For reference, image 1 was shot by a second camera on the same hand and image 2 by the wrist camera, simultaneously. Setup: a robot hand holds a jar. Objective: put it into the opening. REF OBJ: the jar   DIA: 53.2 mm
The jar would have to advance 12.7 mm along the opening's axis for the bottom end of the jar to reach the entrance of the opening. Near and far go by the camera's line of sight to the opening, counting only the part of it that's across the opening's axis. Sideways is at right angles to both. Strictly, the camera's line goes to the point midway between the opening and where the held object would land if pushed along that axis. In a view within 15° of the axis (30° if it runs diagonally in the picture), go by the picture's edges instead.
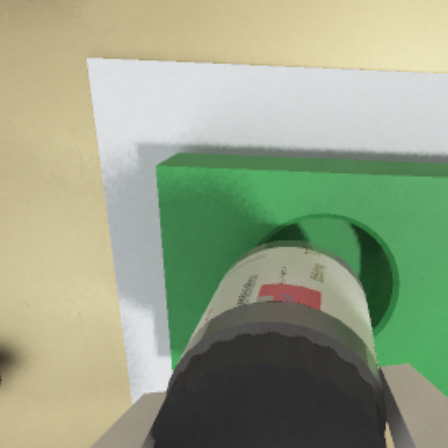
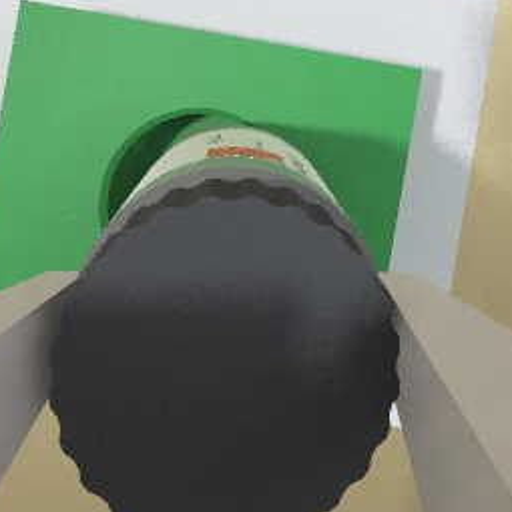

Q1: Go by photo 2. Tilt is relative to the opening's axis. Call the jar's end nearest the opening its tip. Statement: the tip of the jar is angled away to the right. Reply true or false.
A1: false
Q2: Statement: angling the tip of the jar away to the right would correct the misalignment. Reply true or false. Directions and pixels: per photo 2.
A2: true
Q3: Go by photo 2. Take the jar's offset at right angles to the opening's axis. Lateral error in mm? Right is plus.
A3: 10.3 mm
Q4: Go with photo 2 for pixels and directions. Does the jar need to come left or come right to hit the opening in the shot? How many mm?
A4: Left, 10.3 mm
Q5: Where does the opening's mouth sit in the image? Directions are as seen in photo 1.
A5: [320, 292]
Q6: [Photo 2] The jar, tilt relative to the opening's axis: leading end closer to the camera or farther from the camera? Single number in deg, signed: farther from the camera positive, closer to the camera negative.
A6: 2
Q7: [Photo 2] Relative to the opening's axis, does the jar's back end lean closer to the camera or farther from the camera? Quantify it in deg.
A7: 2 degrees closer
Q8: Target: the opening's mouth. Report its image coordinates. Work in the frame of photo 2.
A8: [198, 208]
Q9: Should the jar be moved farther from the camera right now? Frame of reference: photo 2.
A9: Yes
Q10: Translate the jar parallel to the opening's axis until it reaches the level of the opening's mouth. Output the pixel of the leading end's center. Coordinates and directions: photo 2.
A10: [236, 208]
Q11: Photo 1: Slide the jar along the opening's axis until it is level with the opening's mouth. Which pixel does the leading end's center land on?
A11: [290, 296]
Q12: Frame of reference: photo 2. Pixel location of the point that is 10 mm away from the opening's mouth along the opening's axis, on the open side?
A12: [193, 218]
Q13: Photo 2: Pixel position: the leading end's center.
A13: [232, 220]
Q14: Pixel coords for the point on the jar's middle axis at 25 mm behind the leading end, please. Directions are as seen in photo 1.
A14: [285, 345]
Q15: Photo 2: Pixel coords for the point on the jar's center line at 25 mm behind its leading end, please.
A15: [231, 252]
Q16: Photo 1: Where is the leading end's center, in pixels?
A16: [291, 310]
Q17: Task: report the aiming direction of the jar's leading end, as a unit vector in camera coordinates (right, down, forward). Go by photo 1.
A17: [0.09, -0.46, 0.88]
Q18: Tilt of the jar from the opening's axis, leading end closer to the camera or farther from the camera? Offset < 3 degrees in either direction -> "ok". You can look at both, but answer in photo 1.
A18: ok
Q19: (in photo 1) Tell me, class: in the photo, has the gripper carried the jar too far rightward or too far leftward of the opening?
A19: It has carried it too far leftward.
